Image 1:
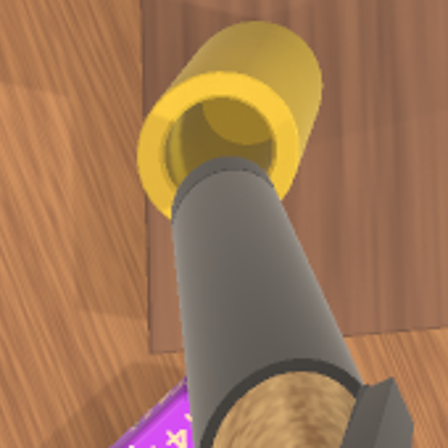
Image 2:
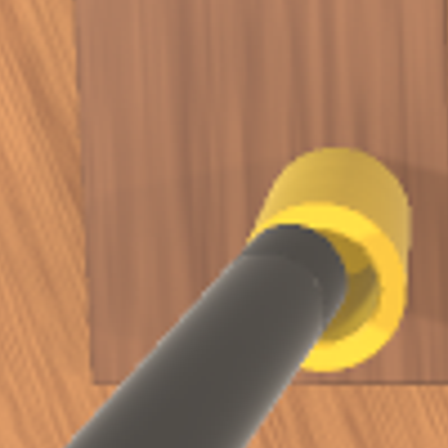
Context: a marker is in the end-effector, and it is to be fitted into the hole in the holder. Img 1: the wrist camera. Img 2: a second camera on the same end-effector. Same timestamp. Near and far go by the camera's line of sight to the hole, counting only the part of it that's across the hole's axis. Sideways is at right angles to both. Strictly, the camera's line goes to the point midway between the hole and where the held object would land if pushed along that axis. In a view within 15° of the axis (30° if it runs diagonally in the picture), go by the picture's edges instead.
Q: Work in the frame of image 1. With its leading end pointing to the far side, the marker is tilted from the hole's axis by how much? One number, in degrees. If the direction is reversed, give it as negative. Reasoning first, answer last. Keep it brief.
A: Leading end at (224, 208)
50 mm back along its center line: (244, 283)
If it were straight, that would be at (166, 327)
The difference has a component of 68.9 px to the near side
At about 7.36 px/mm, that's 68.9 / 7.36 = 9.4 mm
Its tail end leans asin(9.4 / 50) = 11° that way, so its leading end points to the far side
Final answer: 11
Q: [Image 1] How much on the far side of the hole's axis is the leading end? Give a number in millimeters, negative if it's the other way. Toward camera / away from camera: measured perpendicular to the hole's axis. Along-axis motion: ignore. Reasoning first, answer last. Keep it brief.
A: Image 1: leading end at (224, 208), hole at (218, 152)
Image 2: leading end at (295, 273), hole at (320, 288)
Let g be the gap along the axis, d the offset away from image 1's camera, and s the offset to the right in image 1
s ≈ 5.6 mm
In image 1 it looks 7.6 mm out along the axis: 0.31 g + 0.95 d - 0.03 s = 7.6
In image 2 it looks -1.2 mm out along the axis: 0.3 g - 0.93 d - 0.22 s = -1.2
Solving: g = 12.7 mm, d = 4.0 mm
Final answer: 4.0
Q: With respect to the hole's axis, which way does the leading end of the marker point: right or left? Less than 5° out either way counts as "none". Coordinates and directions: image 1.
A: left
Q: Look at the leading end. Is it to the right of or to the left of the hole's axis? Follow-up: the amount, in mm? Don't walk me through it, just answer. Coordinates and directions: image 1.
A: right, 5.6 mm
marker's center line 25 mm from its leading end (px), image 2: (246, 337)
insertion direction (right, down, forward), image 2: [0.10, -0.05, 0.99]
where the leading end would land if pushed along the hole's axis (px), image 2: (302, 252)
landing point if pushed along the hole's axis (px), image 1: (235, 185)
